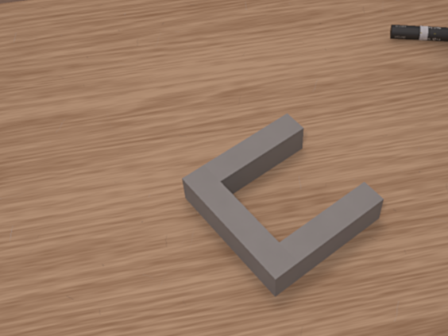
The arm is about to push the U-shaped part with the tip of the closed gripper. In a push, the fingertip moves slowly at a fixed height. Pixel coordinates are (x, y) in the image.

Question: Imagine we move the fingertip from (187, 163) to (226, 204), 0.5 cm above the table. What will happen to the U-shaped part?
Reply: It slides, and turns counterclockwise by about 10° (seen from above).
